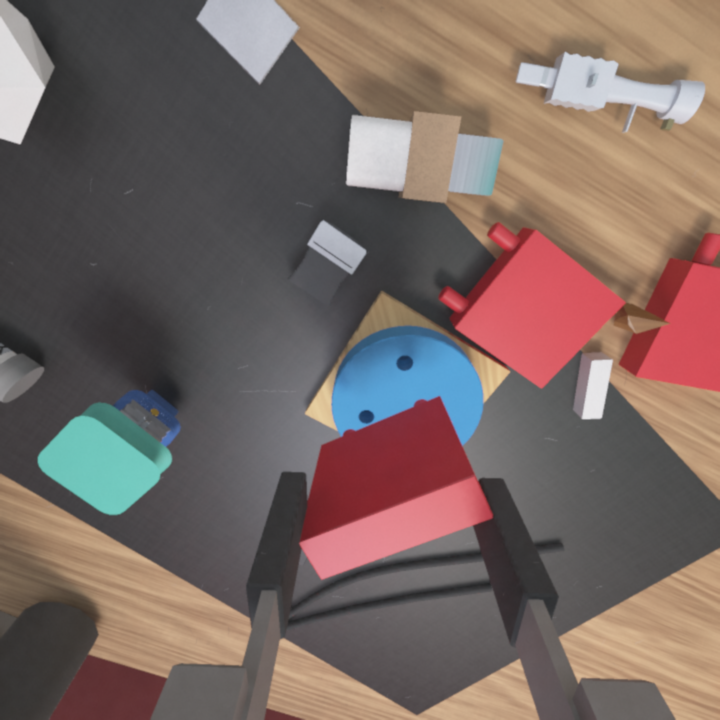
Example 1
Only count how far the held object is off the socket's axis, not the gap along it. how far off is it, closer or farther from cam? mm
farther, 5.1 mm
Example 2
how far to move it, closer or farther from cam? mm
closer, 5.1 mm
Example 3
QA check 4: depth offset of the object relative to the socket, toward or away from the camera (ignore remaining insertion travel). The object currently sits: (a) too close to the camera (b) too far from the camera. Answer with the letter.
b
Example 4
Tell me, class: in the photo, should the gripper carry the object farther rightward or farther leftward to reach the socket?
It should carry it farther rightward.
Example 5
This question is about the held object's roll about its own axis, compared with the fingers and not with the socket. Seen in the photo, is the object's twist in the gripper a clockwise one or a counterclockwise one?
It's a counterclockwise twist.
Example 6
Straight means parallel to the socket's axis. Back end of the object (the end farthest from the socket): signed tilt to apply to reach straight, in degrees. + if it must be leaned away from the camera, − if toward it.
6°
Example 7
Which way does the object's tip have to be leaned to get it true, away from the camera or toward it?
Toward
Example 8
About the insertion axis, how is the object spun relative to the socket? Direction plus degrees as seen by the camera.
CW 33°
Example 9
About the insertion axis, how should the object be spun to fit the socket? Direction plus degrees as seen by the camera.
CCW 33°
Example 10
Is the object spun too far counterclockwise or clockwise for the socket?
Clockwise
